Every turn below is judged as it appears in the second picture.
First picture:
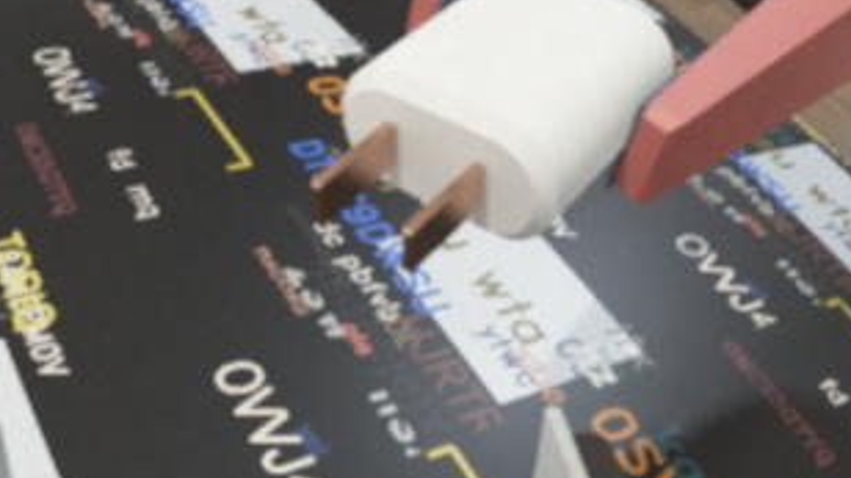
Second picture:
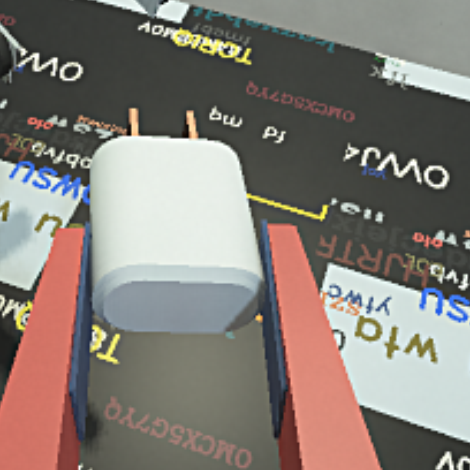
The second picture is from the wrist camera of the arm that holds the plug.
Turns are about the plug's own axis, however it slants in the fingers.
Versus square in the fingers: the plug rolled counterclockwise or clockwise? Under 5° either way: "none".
Clockwise
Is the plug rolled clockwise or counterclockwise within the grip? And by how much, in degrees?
9° clockwise
